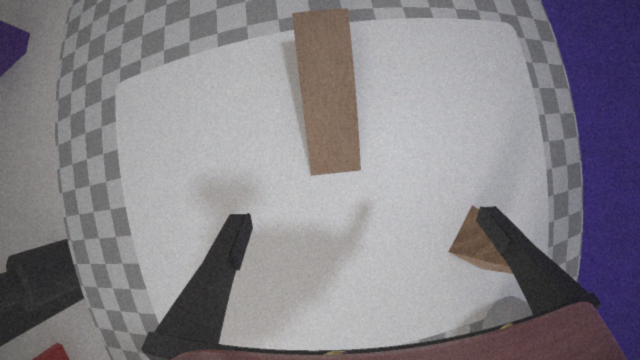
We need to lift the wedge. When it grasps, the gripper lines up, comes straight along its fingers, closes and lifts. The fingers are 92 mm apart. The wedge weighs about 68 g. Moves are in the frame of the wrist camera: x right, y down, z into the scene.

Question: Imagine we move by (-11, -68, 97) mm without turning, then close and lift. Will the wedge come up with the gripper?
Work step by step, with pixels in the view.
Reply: Open fingertips: (270, 110) and (391, 109)
Their height above the table: 16 mm
Way in: clear.
The fingers overlap it by 5 mm from their tips.
Width at the pads: 39 mm
Once gripped, the pads press on it about 5° from head-on.
Weight: about 68 g
Center of mass: (325, 75)
The pads can hold that.
Answer: Yes

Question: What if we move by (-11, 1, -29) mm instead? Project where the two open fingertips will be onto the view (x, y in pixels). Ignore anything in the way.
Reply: (193, 236) and (497, 228)

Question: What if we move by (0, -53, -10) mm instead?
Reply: (248, 75) and (484, 81)

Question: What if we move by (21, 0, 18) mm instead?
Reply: (309, 215) and (492, 207)
